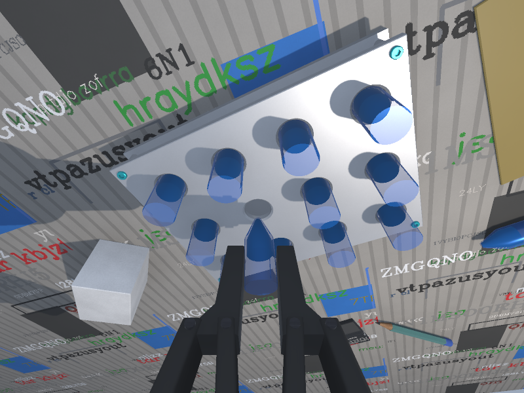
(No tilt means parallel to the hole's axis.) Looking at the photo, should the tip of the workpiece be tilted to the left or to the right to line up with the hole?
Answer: To the right.
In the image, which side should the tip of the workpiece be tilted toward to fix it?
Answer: Right
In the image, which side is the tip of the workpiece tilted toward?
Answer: Left
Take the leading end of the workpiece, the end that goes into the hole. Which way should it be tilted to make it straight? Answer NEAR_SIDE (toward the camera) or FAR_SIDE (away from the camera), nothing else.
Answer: FAR_SIDE
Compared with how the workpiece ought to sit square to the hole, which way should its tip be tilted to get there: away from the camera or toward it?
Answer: Away from the camera
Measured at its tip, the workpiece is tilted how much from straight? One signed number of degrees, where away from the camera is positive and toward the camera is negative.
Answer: -6°
